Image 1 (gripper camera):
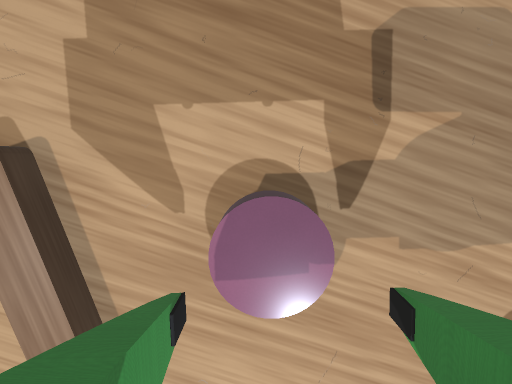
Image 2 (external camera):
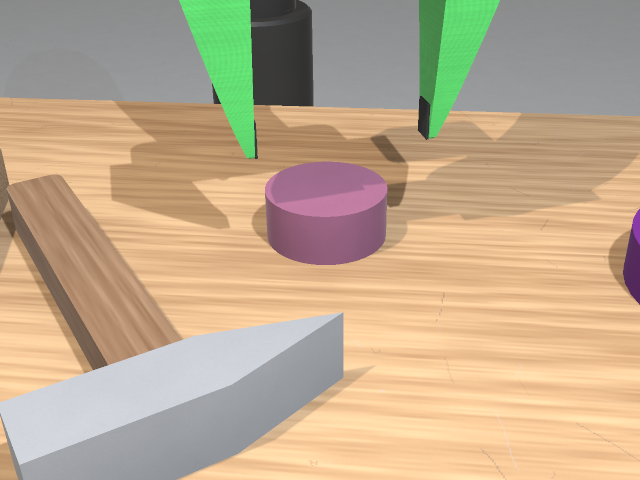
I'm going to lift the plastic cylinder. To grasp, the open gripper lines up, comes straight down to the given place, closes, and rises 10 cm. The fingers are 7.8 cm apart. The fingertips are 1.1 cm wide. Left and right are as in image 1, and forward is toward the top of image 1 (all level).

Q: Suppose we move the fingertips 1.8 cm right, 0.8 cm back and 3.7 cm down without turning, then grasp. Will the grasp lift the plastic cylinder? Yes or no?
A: No
